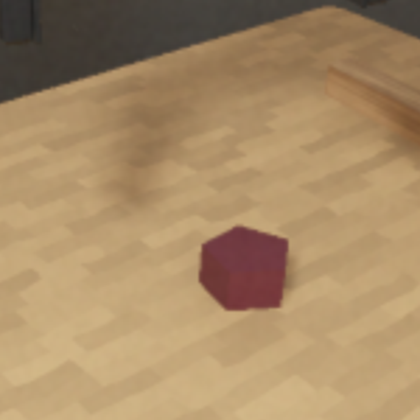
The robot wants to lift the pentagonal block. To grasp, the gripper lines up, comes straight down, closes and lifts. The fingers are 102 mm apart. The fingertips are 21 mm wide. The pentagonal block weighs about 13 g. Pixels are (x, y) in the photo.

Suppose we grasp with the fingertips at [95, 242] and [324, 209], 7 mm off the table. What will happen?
The fingers miss it, and close on air.
